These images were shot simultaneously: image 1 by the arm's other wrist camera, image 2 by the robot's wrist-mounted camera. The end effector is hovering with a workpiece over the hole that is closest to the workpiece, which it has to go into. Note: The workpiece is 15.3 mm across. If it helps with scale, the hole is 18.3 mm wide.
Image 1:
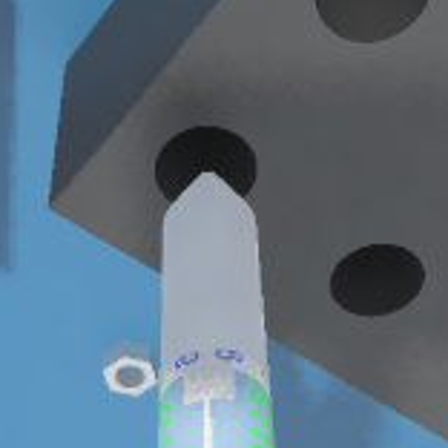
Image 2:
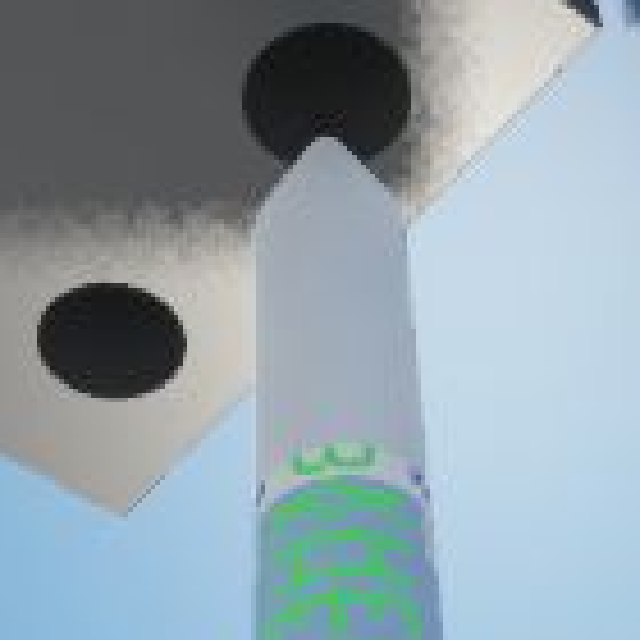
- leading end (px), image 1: (207, 181)
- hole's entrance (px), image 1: (205, 170)
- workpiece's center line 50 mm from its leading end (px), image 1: (214, 380)
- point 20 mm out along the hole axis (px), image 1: (208, 240)
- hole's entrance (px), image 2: (326, 99)
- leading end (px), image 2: (326, 152)
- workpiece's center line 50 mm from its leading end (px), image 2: (341, 491)
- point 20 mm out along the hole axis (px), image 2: (330, 209)
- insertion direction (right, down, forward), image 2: [0.00, -0.72, 0.70]
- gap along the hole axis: 6.5 mm
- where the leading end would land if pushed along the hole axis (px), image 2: (324, 117)
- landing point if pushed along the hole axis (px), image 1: (206, 159)

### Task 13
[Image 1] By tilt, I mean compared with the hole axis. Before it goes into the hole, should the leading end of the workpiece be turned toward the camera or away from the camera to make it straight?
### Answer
toward

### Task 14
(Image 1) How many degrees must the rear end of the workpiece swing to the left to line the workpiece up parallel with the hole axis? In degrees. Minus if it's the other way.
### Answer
-0.4

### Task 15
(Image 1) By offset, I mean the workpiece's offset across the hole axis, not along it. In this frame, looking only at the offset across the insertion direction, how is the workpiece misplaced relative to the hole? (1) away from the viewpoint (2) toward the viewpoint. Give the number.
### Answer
2

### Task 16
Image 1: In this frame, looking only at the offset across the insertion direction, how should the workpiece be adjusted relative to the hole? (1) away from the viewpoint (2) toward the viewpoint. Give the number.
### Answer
1

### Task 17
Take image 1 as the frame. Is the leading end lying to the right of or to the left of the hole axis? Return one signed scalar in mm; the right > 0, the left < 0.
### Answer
0.3

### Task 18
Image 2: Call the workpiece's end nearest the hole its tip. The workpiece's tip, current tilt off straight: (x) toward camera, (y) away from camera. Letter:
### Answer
x

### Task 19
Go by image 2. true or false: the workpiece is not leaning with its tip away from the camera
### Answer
true
